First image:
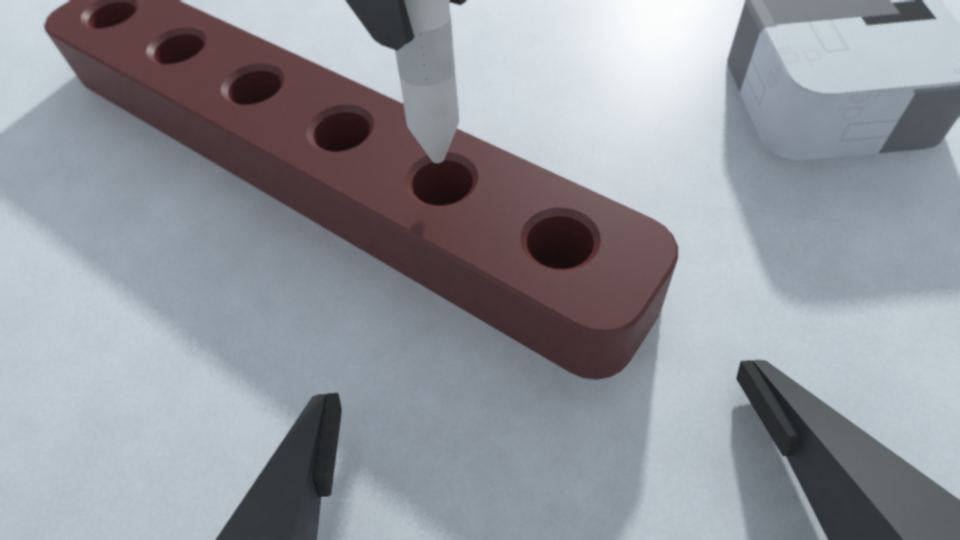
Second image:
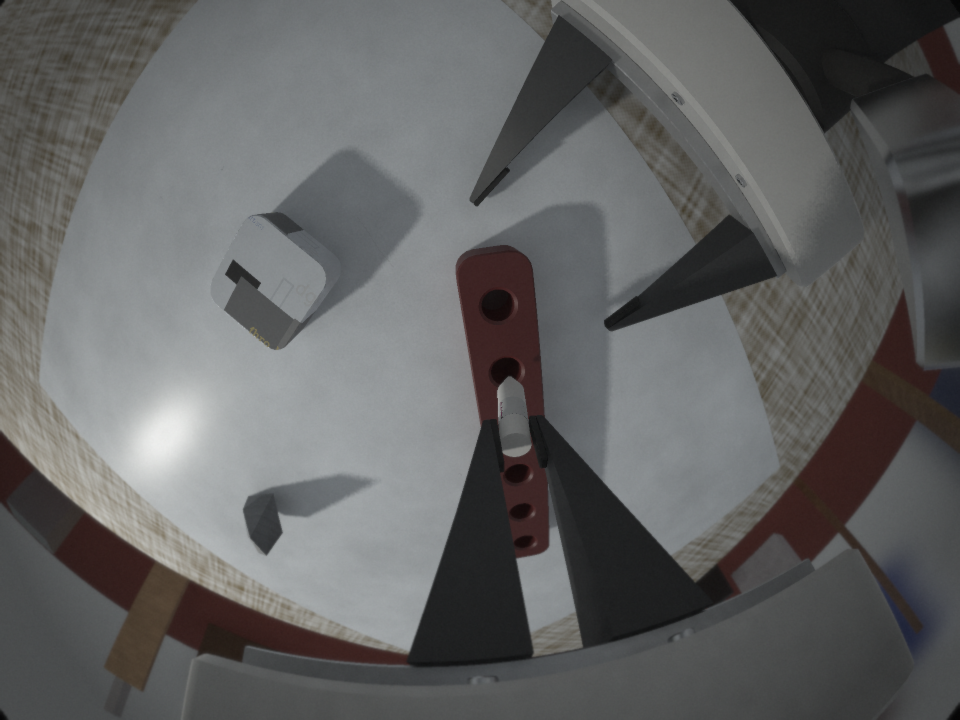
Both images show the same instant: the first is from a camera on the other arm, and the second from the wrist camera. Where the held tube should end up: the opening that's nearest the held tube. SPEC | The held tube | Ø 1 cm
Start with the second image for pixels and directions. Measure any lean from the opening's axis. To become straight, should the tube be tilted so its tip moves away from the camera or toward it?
It should be tilted so its tip moves away from the camera.

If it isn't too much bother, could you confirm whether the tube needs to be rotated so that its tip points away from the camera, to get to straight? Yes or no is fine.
Yes

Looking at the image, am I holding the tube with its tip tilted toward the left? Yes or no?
No
